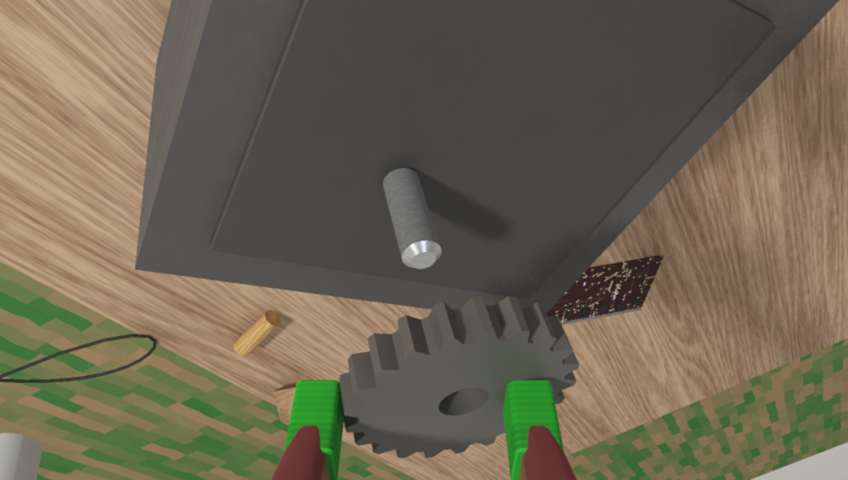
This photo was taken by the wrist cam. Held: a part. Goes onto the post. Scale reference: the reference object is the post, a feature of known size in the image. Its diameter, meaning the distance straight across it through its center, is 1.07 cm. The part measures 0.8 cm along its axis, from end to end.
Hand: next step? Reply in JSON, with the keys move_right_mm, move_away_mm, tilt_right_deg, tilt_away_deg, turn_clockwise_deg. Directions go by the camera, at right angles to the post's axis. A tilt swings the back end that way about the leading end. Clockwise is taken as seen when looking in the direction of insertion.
{"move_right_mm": 0.1, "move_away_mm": 0.3, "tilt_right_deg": 0, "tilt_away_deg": 0, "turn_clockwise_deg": 0}
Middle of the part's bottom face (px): (454, 368)
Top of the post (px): (423, 260)
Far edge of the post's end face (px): (425, 268)
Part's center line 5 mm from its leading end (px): (459, 387)
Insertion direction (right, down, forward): [-0.22, -0.72, 0.65]
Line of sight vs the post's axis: 51°
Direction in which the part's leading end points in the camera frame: [-0.22, -0.72, 0.66]
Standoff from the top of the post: 33.0 mm
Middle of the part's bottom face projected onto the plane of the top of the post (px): (422, 259)
